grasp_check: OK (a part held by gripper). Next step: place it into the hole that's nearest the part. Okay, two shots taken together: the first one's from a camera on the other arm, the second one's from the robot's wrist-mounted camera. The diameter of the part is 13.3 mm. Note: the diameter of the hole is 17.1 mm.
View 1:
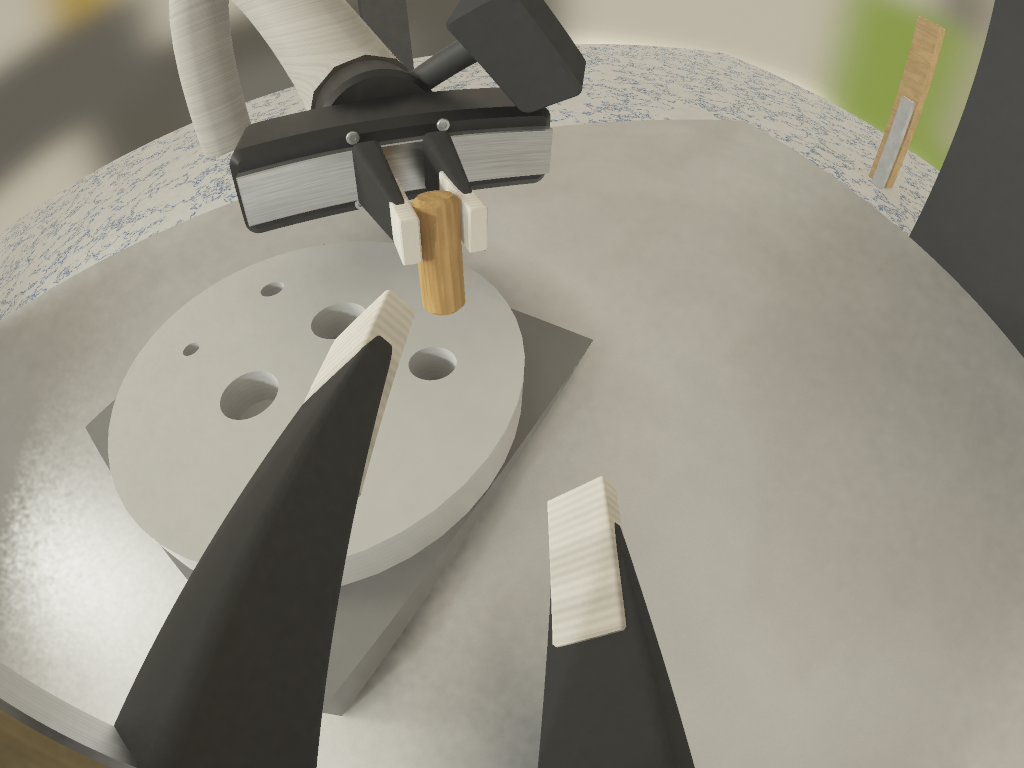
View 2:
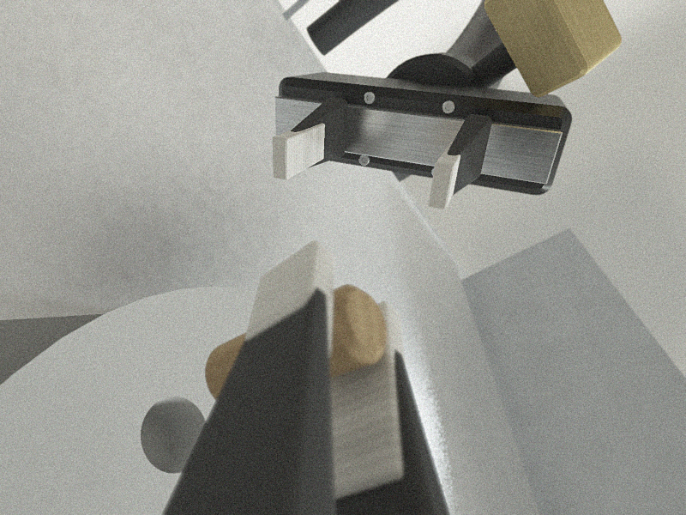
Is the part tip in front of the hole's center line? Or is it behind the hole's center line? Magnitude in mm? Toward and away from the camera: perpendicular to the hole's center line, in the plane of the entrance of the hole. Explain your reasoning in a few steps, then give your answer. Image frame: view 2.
View 2: leading end at (229, 376), hole at (176, 433)
View 1: leading end at (444, 306), hole at (432, 362)
Let g be the gap along the axis, d the offset away from view 2's camera, and s the offset downward in view 2
s ≈ -5.7 mm
In view 2 it looks 12.5 mm out along the axis: 0.56 g + 0.83 d + 0.04 s = 12.5
In view 1 it looks 17.0 mm out along the axis: 0.73 g - 0.57 d + 0.37 s = 17.0
Solving: g = 25.0 mm, d = -1.5 mm
=> 1.5 mm in front
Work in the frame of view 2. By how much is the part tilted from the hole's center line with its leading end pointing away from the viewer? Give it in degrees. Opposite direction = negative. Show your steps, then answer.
If it were straight, the part would be seen about 42° from end-on
It's seen about 38° from end-on
Its tail end leans 42 - 38 = 4° toward the viewer, so its leading end points away from the viewer
=> 4
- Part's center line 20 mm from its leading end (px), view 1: (439, 248)
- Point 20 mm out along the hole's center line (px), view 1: (427, 317)
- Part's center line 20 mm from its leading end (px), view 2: (296, 348)
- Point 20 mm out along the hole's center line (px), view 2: (230, 407)
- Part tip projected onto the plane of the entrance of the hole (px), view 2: (161, 412)
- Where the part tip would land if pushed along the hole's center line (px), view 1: (448, 364)
